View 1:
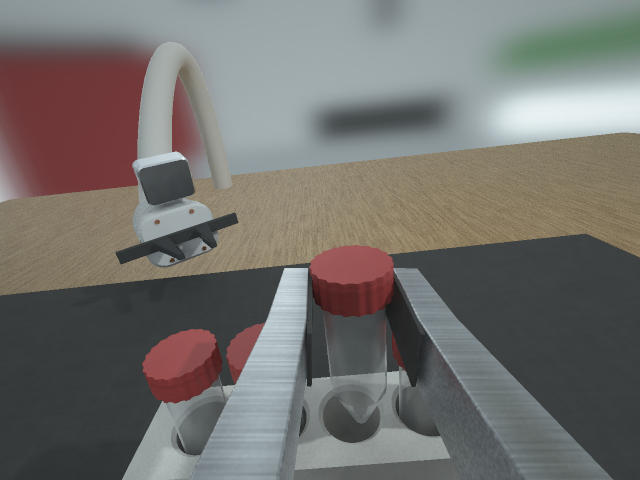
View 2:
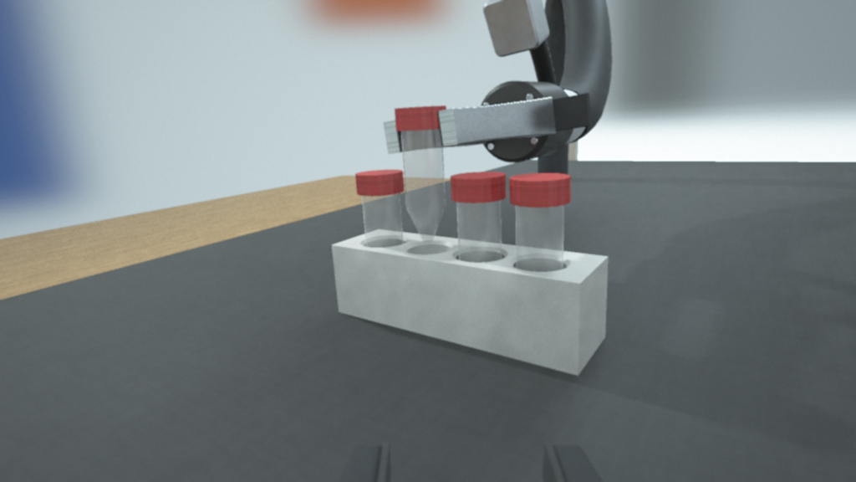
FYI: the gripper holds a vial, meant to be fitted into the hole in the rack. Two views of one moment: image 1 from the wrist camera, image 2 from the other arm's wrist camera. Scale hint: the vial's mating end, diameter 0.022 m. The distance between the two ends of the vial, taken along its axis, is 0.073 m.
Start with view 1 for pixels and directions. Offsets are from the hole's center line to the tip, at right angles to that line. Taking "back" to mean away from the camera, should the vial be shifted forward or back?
back
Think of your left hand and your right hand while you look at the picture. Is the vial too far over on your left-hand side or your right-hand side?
It's too far over on the right-hand side.
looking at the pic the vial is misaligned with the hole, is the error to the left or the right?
to the right
